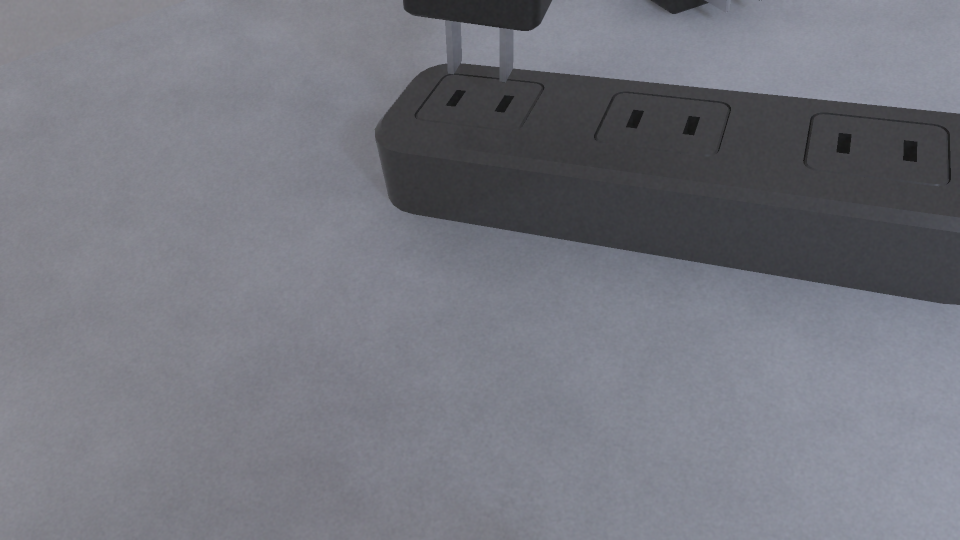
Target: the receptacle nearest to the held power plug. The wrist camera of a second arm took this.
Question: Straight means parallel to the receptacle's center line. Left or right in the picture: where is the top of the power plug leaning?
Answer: Right
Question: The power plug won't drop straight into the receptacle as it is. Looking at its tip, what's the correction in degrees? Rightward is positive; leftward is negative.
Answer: +4.6°
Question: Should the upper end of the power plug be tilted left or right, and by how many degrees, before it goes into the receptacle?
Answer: Left, 4.6 degrees
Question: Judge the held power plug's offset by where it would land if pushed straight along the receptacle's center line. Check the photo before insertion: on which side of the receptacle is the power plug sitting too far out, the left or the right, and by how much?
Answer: The right, 1 mm
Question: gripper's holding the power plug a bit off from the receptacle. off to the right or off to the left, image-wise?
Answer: to the right
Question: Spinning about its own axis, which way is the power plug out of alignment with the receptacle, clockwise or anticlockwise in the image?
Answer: It's out anticlockwise.
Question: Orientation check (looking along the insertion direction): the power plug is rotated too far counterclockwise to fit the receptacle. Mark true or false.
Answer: True
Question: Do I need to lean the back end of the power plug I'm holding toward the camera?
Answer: No.
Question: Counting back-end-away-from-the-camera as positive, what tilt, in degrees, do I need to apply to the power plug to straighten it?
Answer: 3.0 degrees
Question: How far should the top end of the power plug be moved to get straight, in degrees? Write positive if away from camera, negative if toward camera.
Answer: +3.0°
